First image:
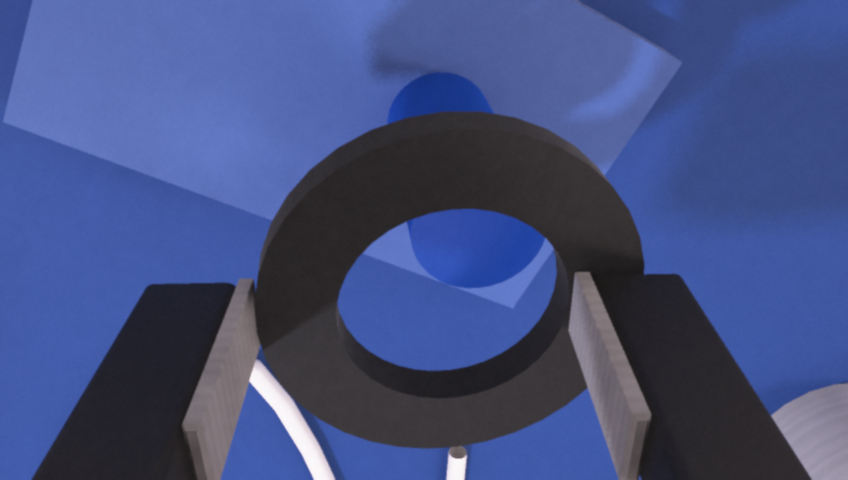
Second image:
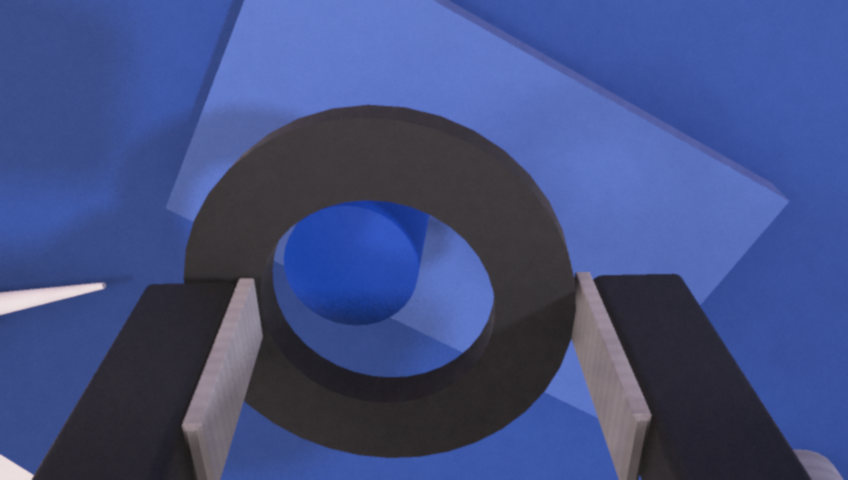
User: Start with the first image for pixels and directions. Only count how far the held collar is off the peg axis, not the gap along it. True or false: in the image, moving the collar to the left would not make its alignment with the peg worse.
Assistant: False
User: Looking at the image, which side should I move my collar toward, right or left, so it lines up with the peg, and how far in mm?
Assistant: Right, 7.0 mm
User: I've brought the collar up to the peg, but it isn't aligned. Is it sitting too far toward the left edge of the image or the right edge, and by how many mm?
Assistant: The left edge, 7.0 mm
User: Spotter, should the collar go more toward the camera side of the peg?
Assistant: Yes
